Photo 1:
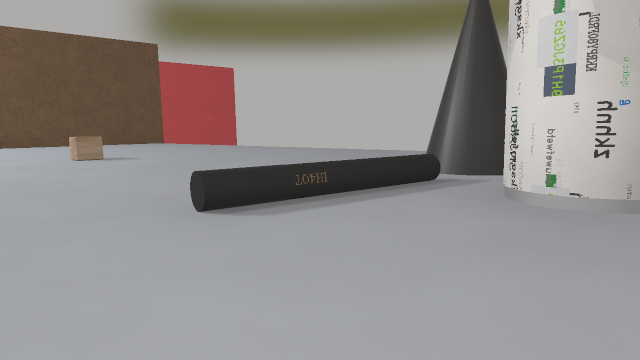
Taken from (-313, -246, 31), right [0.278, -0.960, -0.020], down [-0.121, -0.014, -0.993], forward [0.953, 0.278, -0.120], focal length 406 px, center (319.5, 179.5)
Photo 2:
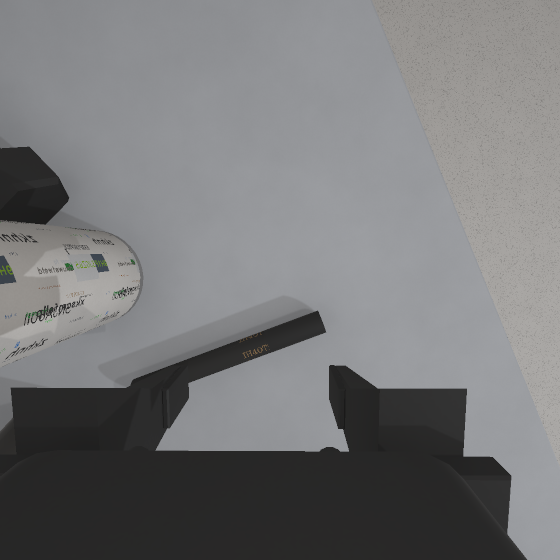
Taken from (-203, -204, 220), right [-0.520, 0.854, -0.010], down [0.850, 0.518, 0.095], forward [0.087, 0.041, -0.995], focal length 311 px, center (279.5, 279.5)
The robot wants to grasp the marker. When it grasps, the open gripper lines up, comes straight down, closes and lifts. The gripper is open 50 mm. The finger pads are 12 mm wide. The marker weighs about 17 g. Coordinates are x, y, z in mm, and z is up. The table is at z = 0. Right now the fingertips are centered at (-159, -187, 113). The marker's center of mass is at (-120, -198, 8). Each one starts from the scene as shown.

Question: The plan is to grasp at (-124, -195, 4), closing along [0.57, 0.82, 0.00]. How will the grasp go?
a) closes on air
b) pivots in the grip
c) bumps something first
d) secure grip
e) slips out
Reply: d

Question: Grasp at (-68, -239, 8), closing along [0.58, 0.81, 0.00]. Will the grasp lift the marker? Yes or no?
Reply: Yes

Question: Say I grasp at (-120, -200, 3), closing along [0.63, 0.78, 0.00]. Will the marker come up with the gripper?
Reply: Yes

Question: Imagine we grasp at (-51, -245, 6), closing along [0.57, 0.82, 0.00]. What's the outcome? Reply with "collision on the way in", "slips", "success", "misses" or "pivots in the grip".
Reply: misses

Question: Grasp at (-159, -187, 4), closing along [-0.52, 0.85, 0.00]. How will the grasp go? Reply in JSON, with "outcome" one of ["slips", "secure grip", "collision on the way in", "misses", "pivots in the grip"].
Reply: {"outcome": "collision on the way in"}

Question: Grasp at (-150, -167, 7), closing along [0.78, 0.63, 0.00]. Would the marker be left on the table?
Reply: No.

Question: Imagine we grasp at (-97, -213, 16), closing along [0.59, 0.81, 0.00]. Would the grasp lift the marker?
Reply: No

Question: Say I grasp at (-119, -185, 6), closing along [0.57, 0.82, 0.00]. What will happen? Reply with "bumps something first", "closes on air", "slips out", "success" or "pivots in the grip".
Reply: success

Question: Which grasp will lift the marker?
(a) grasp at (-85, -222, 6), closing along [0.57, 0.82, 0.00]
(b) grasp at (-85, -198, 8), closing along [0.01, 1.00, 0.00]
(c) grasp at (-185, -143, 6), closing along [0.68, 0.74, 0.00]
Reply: (a)
